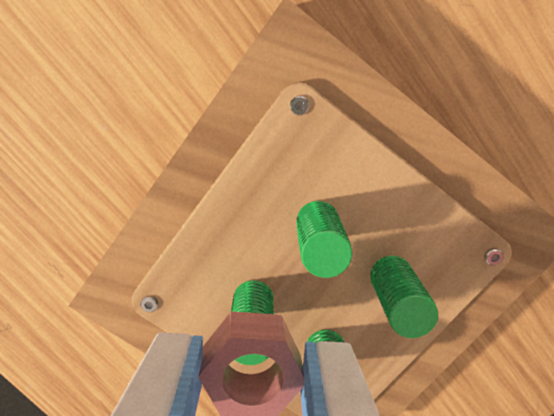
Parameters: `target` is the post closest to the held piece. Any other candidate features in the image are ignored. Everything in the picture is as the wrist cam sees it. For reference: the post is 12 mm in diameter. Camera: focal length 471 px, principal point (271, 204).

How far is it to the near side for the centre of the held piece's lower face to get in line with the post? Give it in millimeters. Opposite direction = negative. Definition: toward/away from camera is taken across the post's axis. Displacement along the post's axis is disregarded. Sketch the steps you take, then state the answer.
Leading end at (251, 350), post at (249, 345)
Gap along the axis ≈ 7.0 mm
Pushed straight on, it lands at (252, 332)
Its miss has a component of 13.1 px to the near side
Scale that way ≈ 3.64 px/mm
Offset = 13.1 / 3.64 = 3.6 mm
Final answer: -3.6
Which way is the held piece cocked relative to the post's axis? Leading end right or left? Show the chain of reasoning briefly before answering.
Leading end at (251, 350)
10 mm back along its center line: (252, 379)
If it were straight, that would be at (249, 379)
The difference has a component of 3.3 px right
At about 4.91 px/mm, that's 3.3 / 4.91 = 0.7 mm
Its back end leans asin(0.7 / 10) = 4° that way, so its leading end points left
Final answer: left
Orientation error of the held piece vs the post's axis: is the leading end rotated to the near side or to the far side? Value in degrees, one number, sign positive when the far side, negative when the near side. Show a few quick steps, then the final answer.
If it were straight, the held piece would be seen about 35° from end-on
It's seen about 35° from end-on
Its back end leans 35 - 35 = 0°
Final answer: 0
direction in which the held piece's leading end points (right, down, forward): [-0.07, -0.30, 0.95]
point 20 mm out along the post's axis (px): (245, 404)
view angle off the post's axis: 34°
